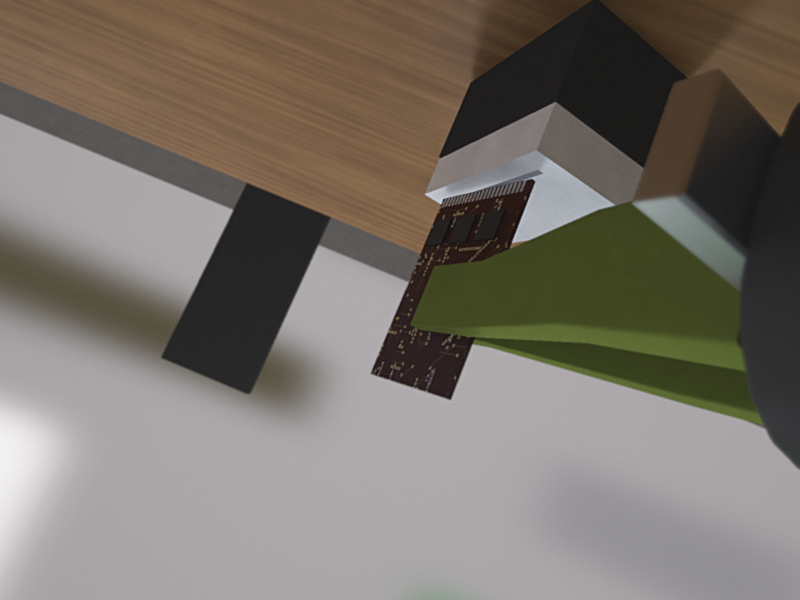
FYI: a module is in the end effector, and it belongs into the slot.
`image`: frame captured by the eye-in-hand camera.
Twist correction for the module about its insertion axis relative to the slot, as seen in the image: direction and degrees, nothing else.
counterclockwise 5.2°
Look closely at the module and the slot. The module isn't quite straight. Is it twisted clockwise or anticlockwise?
clockwise
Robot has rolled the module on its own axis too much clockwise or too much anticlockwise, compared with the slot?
clockwise
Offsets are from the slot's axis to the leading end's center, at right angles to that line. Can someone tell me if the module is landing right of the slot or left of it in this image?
It's landing left of it.
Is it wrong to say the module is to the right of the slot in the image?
Yes
